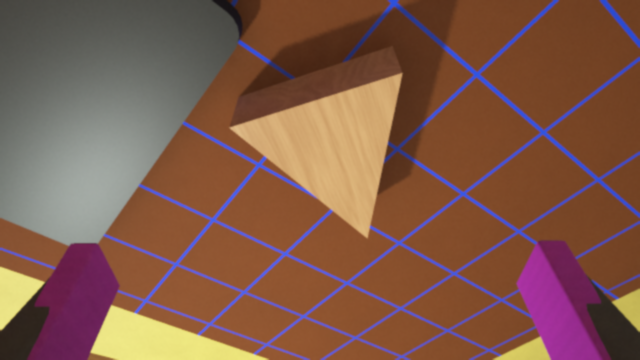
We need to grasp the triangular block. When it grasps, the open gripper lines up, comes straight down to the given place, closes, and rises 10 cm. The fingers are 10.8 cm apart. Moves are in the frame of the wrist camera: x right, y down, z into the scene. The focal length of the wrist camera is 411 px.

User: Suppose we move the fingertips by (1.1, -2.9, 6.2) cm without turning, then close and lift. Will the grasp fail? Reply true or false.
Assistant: true

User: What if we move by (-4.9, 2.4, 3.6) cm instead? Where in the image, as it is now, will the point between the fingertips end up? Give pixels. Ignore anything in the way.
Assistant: (178, 312)
